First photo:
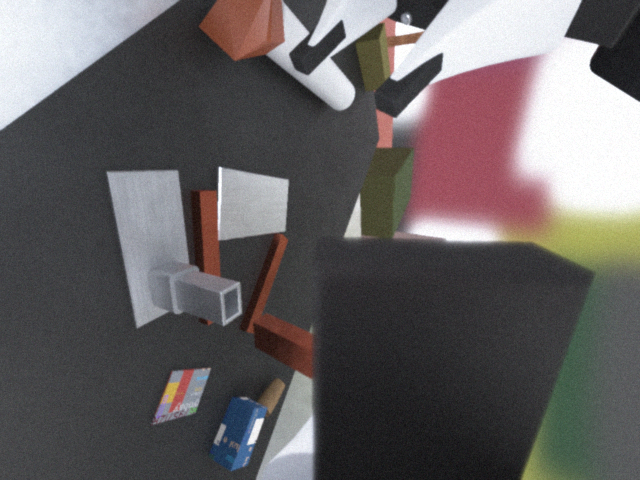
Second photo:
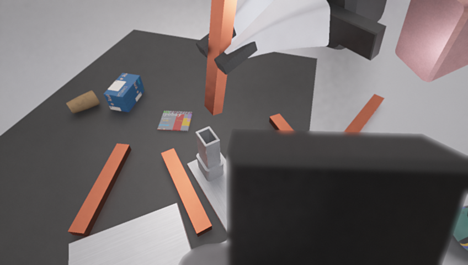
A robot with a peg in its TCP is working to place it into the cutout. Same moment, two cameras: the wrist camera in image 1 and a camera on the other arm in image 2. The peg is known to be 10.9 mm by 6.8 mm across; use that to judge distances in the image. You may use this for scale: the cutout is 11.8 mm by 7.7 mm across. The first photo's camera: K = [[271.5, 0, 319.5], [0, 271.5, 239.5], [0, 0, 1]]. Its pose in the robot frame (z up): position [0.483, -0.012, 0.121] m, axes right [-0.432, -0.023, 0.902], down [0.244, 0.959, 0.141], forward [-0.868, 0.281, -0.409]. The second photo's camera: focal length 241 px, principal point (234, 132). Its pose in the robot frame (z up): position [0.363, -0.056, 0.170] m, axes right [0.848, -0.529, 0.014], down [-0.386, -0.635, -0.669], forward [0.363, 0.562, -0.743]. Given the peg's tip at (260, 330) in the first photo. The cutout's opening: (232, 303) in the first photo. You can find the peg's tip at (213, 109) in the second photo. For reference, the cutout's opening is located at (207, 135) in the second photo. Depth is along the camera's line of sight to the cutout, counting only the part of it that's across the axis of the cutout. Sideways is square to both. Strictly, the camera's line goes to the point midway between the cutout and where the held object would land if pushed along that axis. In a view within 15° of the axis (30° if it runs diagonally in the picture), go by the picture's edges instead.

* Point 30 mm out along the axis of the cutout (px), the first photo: (294, 322)
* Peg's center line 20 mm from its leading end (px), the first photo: (303, 351)
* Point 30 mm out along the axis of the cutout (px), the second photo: (203, 102)
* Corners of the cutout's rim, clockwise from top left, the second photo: (198, 132), (208, 128), (216, 139), (206, 143)
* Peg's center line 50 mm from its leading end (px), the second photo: (220, 30)
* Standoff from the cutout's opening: 20 mm
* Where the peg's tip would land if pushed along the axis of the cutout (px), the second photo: (214, 129)
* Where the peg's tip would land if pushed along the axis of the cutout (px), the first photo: (220, 316)

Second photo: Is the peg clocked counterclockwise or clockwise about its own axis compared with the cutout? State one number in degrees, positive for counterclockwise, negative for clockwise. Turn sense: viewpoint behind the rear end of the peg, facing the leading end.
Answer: +2

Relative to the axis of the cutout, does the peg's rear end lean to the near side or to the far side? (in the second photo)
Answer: Far side

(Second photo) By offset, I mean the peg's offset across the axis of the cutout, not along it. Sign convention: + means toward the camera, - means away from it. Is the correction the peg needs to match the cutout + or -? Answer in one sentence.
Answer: The correction is +.

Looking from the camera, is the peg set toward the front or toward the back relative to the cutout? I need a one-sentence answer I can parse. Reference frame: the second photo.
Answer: It is set toward the back.
